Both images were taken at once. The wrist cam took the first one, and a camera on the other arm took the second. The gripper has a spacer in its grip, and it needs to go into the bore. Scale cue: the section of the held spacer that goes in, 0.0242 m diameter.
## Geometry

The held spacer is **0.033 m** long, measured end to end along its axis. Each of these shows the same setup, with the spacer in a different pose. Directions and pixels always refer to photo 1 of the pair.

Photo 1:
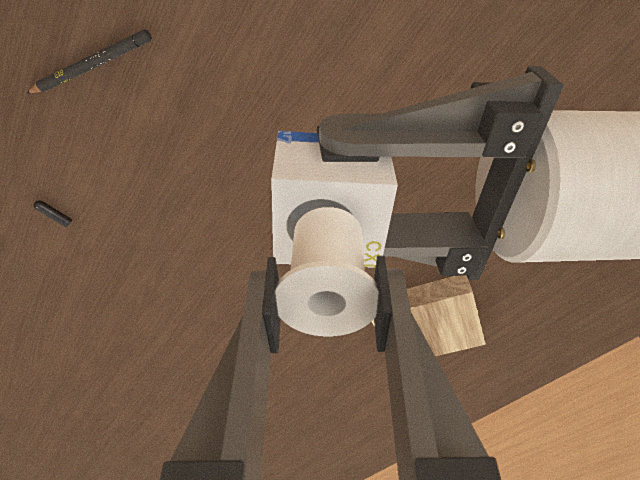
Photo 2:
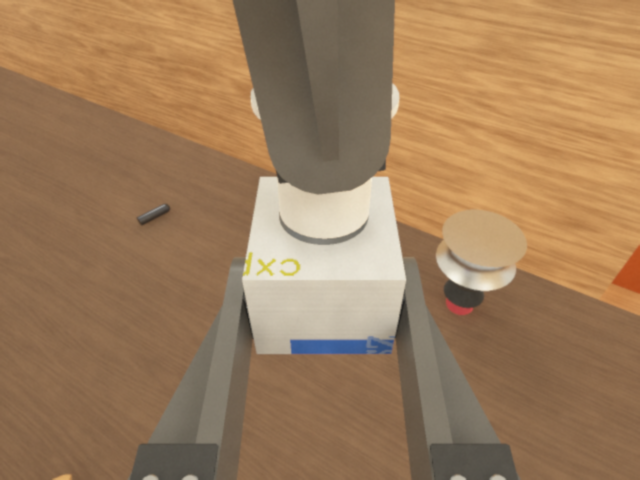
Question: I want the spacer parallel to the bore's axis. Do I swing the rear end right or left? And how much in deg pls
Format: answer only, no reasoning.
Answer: Right, 1 degree
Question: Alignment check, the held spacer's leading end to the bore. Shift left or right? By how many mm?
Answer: Left, 3 mm
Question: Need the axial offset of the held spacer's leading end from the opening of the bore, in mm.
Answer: 4 mm

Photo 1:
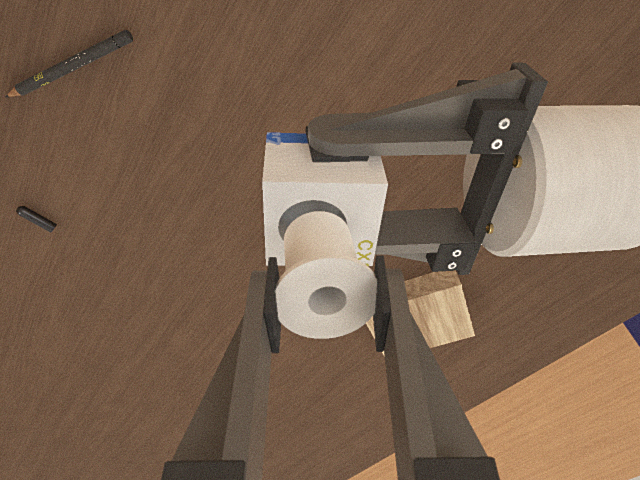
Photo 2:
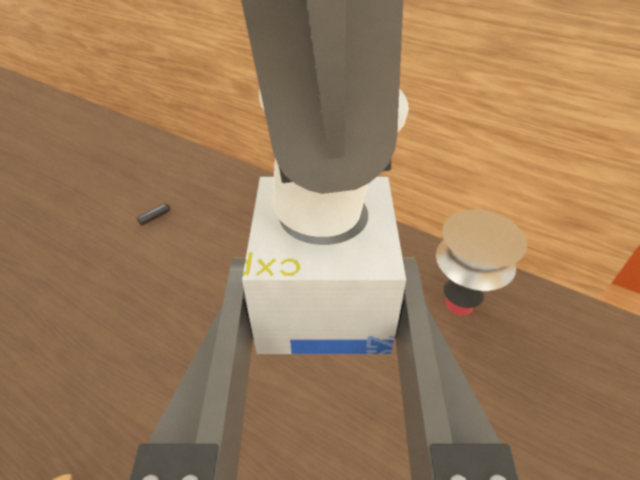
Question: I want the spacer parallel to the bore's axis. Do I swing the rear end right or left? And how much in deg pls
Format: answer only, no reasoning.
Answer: Left, 4 degrees
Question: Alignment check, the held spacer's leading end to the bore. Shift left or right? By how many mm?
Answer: Left, 1 mm
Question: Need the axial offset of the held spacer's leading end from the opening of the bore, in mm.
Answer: 5 mm
